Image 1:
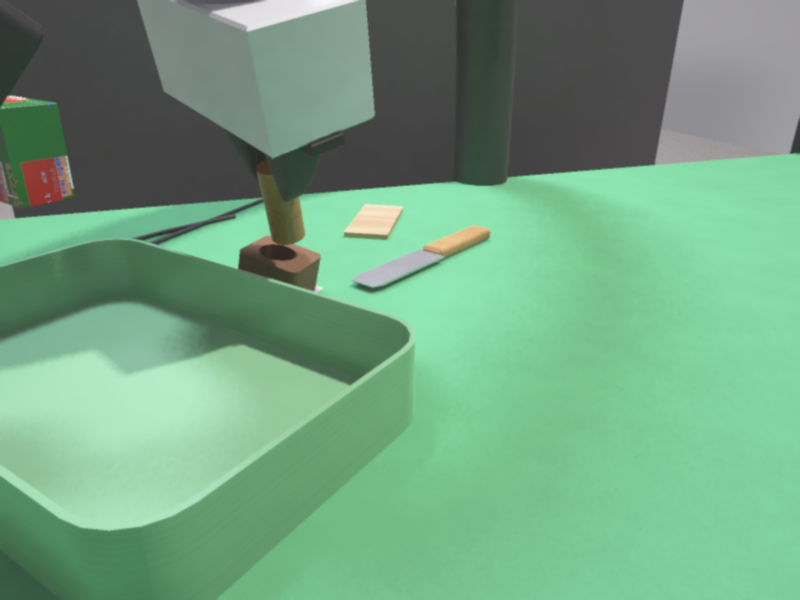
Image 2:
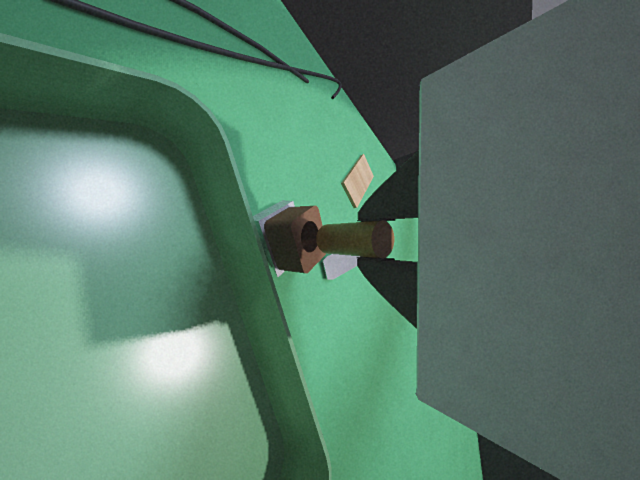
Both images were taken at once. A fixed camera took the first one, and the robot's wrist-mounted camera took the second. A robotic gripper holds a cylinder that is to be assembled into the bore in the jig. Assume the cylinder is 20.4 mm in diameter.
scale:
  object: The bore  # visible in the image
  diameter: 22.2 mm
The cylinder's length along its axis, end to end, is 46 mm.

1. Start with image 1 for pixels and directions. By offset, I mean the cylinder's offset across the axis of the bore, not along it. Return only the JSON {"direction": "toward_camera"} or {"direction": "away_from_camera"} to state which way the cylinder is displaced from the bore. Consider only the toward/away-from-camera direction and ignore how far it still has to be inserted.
{"direction": "away_from_camera"}
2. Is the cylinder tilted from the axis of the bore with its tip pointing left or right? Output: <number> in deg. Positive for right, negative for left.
16.1
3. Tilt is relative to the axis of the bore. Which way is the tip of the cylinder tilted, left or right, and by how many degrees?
Right, 16.1 degrees
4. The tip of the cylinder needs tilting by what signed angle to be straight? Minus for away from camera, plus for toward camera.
+10.4°
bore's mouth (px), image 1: (278, 252)
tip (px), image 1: (288, 235)
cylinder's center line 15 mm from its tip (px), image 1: (284, 213)
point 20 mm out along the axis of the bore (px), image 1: (282, 221)
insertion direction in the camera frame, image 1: [-0.21, 0.86, 0.46]
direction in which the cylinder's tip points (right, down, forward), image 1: [0.05, 0.77, 0.64]
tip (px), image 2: (328, 238)
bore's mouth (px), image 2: (310, 236)
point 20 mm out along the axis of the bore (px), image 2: (335, 237)
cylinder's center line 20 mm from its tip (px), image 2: (349, 239)
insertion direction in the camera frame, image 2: [-0.85, -0.03, 0.53]
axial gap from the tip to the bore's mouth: 11.3 mm
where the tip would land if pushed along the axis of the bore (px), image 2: (314, 238)
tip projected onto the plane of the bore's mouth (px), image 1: (286, 252)
